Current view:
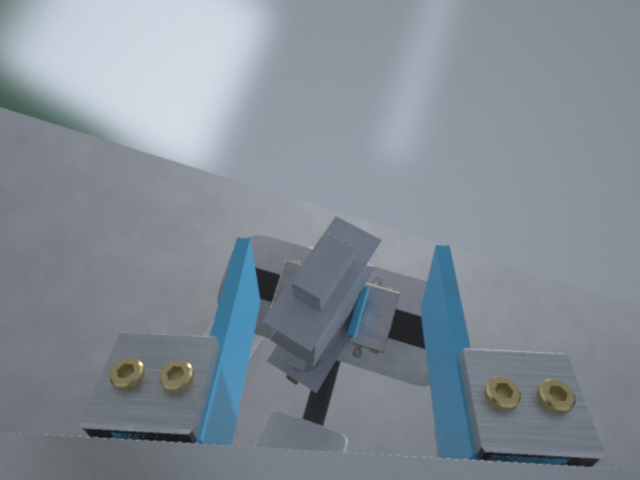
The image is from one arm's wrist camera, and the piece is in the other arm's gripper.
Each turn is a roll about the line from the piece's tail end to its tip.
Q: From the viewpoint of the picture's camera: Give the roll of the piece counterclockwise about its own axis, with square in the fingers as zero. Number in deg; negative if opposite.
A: -14
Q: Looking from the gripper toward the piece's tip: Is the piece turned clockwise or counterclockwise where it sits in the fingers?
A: Counterclockwise
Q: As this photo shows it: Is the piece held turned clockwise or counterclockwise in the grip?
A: Clockwise
